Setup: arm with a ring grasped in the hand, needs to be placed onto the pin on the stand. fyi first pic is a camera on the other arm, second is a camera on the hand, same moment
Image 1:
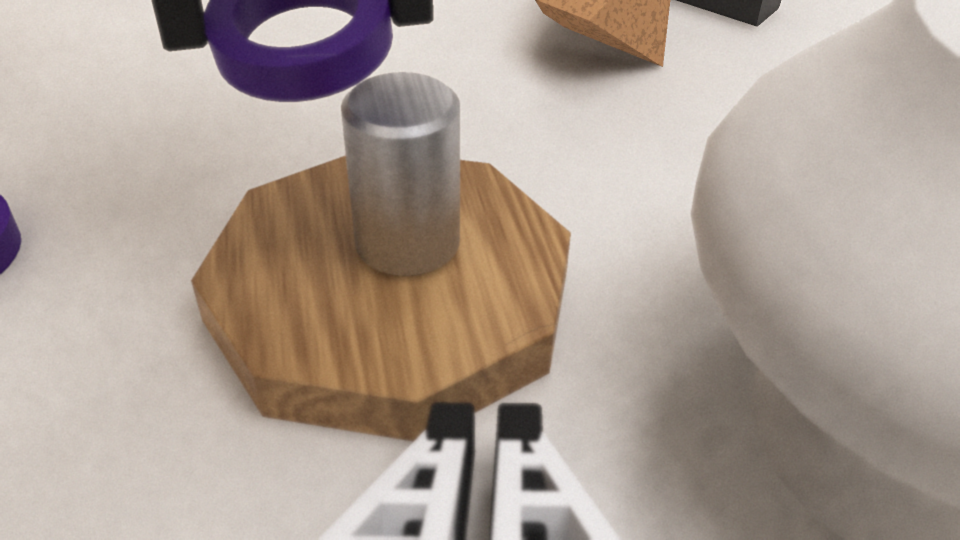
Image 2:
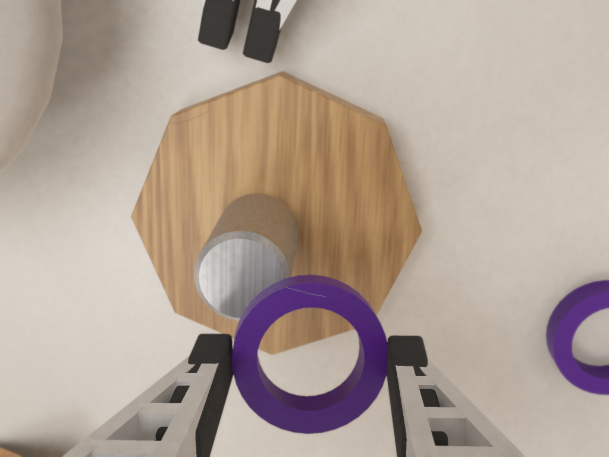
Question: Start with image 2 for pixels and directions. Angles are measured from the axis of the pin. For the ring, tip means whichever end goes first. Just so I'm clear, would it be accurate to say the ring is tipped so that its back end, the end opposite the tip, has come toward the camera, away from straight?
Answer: Yes

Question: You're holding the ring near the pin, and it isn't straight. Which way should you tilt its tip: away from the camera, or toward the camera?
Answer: toward

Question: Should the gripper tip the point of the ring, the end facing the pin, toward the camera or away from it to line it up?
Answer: Toward the camera

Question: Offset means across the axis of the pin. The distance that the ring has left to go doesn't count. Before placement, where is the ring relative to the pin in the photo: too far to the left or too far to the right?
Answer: It's too far to the right.

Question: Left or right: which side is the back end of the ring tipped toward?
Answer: Right

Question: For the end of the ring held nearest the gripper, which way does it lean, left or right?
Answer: right

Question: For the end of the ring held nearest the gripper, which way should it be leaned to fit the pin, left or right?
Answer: left

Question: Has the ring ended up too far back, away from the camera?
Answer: Yes

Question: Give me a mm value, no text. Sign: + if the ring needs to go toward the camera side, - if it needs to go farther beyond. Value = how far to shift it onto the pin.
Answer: 9

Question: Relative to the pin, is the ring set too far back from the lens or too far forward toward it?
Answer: Too far back from the lens, 9 mm.
